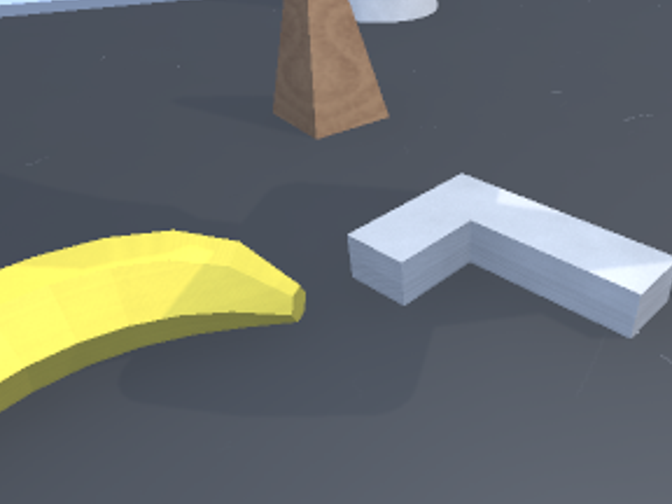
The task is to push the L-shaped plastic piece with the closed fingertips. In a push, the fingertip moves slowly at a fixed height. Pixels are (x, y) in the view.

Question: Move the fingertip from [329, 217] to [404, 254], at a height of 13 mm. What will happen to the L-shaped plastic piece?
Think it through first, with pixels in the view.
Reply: In the view, it goes mostly right.
The center of mass is at [502, 247]. Projected to the push's height, it's at [503, 238].
The push's line passes below the center of mass.
Pushing right, below the center of mass, turns it counterclockwise.
Answer: It slides, and turns counterclockwise by about 15° (seen from above).
